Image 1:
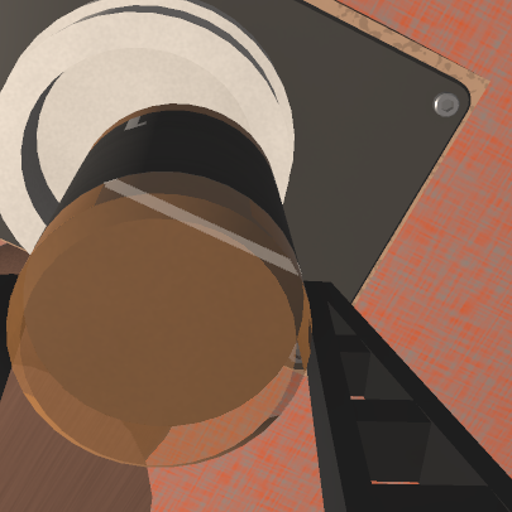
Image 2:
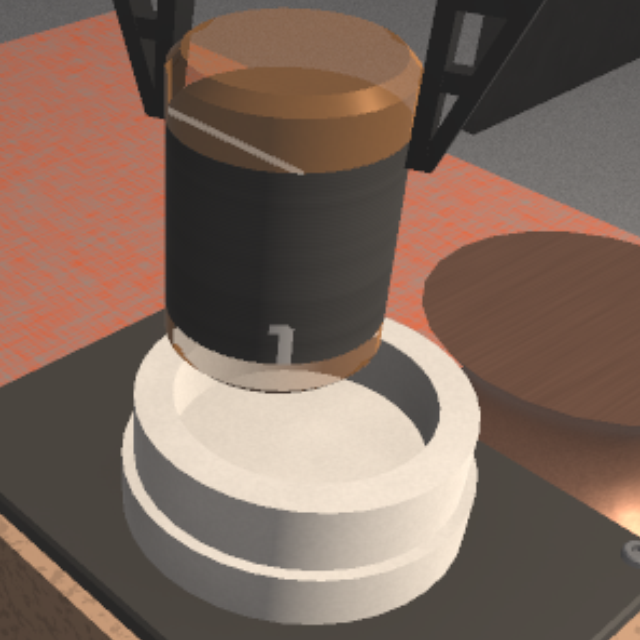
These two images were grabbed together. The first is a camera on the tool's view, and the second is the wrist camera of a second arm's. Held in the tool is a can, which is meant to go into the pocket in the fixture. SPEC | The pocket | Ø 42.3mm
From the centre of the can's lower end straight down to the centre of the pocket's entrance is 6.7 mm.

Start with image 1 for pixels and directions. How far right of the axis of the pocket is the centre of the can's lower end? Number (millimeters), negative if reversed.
8.1

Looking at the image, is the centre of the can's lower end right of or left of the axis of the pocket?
Right

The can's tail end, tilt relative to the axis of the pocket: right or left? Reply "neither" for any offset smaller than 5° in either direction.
neither

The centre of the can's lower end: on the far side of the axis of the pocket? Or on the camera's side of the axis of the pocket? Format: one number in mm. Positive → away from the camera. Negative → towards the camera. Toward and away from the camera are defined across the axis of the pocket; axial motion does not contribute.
1.7

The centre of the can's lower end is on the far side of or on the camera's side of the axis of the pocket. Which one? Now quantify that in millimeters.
1.7 mm to the far side
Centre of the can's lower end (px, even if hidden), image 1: (177, 196)
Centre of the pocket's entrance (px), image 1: (138, 163)
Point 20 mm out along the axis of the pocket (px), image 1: (123, 206)
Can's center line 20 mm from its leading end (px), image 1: (171, 247)
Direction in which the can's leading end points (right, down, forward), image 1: [-0.02, -0.21, 0.98]
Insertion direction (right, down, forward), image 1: [-0.01, -0.22, 0.98]
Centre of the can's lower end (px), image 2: (272, 335)
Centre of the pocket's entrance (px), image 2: (305, 394)
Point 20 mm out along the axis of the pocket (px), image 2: (320, 284)
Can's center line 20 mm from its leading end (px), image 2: (281, 221)
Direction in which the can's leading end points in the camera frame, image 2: [-0.01, 0.73, 0.69]
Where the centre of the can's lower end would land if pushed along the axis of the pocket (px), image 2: (268, 370)
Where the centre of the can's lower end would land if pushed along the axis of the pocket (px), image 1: (179, 182)

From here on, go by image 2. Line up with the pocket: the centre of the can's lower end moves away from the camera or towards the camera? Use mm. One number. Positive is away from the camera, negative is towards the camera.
-5.2

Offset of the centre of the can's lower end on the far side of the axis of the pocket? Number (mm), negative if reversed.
5.2
